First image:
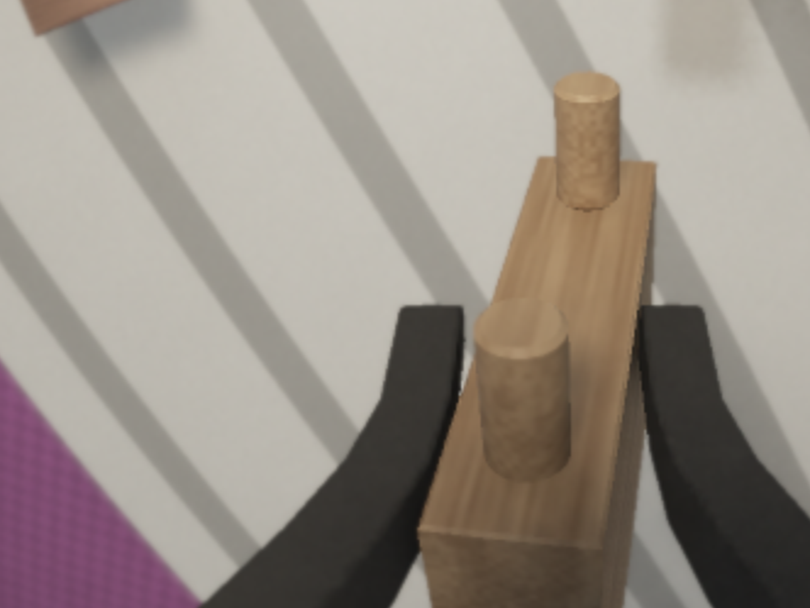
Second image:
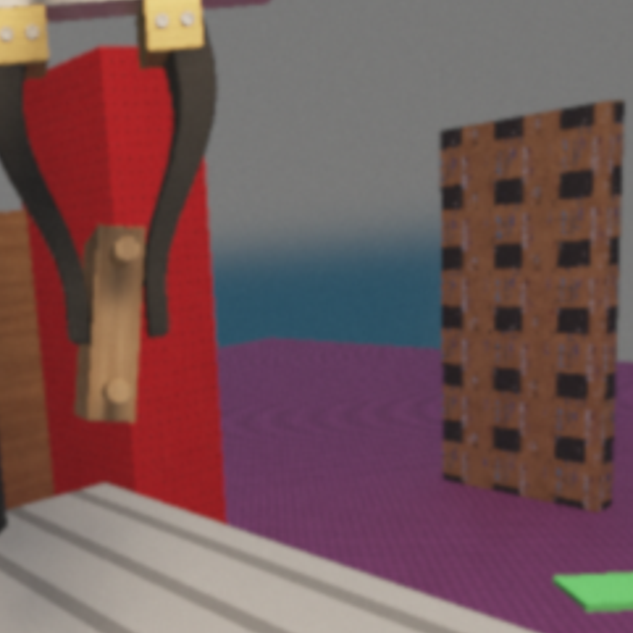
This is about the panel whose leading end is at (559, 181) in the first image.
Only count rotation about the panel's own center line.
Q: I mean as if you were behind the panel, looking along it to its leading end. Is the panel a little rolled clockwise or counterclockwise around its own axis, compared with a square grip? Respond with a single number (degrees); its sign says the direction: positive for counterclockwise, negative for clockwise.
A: 9
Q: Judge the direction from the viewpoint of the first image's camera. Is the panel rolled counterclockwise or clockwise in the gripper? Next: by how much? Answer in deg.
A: 9° clockwise
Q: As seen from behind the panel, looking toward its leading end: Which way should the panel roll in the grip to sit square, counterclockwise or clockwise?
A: Clockwise
